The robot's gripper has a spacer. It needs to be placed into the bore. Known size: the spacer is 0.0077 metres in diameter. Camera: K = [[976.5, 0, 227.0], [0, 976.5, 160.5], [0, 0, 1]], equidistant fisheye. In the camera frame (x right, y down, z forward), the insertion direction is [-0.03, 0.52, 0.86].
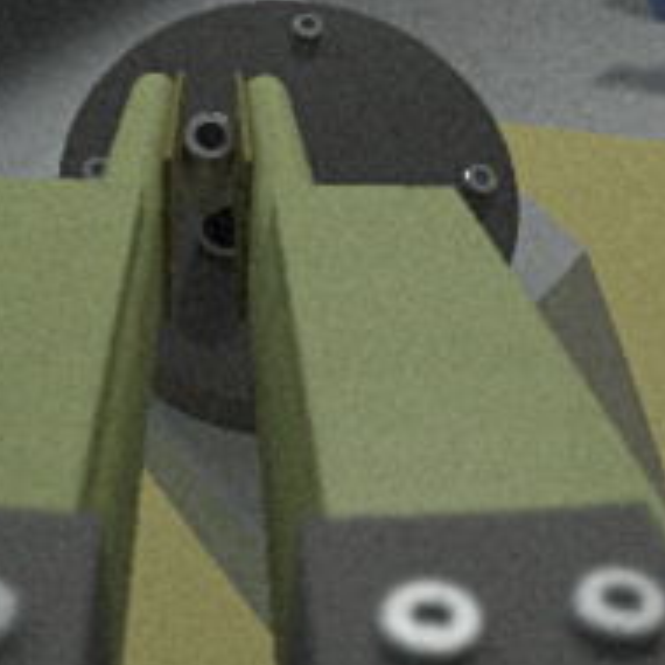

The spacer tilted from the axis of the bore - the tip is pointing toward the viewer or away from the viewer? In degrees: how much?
Away, 6 degrees
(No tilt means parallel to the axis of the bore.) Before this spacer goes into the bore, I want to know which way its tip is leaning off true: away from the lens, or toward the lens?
Away from the lens
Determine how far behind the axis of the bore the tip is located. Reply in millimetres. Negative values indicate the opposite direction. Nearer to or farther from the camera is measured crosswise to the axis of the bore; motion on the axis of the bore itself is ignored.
0
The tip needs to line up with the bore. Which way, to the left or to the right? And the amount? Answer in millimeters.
Right, 4 mm
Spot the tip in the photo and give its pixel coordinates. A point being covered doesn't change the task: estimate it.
[202, 194]
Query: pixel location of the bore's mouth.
[226, 226]
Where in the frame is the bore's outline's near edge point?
[225, 248]
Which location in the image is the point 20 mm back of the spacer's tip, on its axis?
[209, 140]
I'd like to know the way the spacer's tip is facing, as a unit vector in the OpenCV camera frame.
[-0.07, 0.42, 0.90]
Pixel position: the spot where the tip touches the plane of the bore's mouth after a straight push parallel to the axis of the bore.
[202, 224]
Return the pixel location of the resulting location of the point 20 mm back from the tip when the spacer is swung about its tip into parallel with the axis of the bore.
[203, 128]
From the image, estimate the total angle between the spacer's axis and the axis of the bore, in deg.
6 degrees
